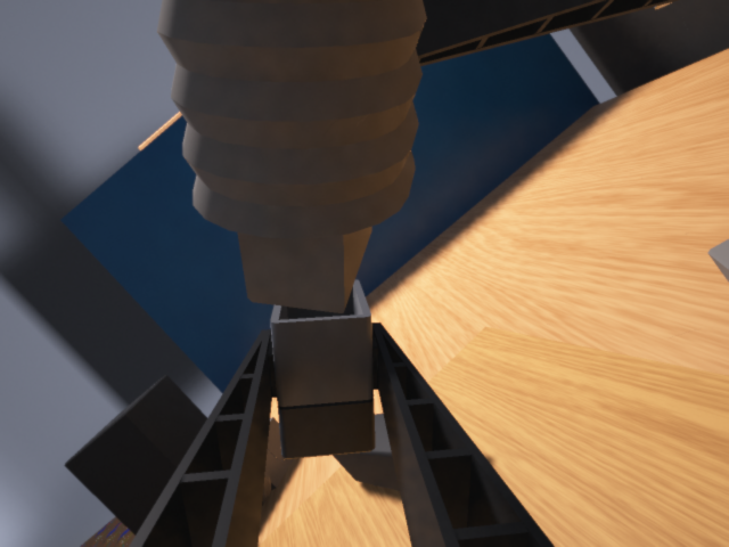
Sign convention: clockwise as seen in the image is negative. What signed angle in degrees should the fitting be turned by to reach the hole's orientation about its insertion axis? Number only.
17
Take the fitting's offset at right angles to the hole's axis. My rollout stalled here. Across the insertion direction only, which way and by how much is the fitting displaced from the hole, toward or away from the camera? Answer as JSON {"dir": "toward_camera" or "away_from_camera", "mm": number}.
{"dir": "toward_camera", "mm": 28}
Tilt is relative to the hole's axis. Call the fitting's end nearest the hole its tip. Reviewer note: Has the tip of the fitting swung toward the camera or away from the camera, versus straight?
The tip has swung 21° away from the camera.
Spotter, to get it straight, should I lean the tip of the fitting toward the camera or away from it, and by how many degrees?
Toward the camera, 21°
